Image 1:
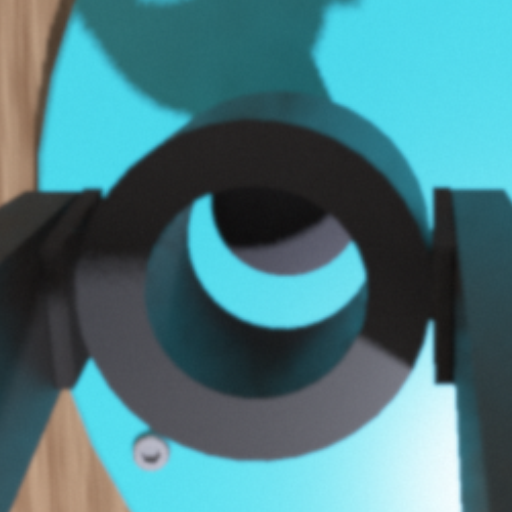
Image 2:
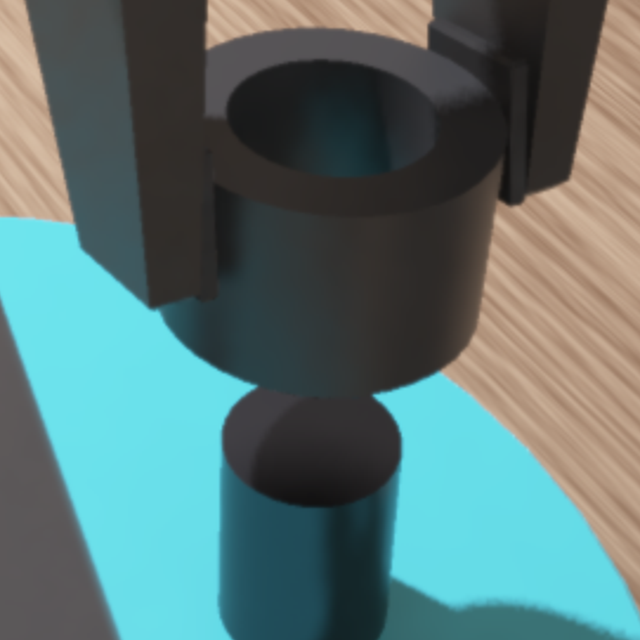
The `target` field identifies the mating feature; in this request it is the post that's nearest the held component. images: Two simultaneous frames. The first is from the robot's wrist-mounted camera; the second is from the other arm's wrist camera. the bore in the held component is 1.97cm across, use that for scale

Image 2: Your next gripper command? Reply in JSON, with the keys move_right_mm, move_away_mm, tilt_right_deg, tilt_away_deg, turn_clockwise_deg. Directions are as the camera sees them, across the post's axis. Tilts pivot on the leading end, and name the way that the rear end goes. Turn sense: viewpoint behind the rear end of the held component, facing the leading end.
{"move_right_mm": 0.4, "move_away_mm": -0.2, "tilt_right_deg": -2, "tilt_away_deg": -4, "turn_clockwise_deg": 0}

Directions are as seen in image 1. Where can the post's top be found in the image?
[287, 202]

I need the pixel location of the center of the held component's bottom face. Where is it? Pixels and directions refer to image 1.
[282, 238]

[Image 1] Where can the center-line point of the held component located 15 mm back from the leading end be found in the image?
[264, 277]

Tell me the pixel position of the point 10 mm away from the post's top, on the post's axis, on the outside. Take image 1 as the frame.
[283, 217]

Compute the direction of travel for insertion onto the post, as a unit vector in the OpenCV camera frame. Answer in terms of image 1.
[-0.11, -0.10, 0.99]

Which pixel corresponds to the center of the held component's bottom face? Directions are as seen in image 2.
[315, 292]

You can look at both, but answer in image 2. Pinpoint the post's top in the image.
[311, 439]

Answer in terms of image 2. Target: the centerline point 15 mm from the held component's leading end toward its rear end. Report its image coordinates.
[327, 165]

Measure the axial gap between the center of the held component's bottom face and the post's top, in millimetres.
20.2

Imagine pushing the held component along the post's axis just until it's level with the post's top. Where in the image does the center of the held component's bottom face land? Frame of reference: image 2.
[307, 438]

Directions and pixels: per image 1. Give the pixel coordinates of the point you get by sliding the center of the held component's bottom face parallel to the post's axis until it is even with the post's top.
[289, 205]
